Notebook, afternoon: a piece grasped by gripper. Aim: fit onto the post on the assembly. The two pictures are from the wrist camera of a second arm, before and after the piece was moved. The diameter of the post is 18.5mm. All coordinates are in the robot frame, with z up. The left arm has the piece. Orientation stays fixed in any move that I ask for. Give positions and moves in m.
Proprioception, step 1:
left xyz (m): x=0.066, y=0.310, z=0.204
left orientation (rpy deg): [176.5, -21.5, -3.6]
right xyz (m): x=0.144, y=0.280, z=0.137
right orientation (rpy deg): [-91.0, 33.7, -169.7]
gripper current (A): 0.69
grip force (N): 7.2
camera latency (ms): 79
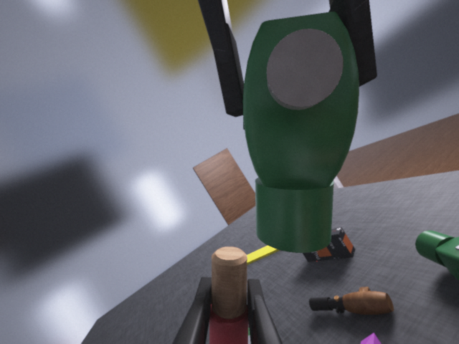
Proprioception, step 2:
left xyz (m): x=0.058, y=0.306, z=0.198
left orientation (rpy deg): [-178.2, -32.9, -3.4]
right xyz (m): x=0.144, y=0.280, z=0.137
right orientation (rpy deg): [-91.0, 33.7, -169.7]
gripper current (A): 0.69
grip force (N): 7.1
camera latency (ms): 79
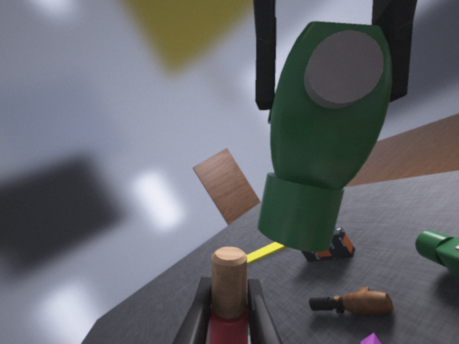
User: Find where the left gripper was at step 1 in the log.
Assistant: x=0.066, y=0.310, z=0.204

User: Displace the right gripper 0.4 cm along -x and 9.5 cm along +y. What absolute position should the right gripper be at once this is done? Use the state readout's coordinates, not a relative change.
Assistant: x=0.140, y=0.375, z=0.137
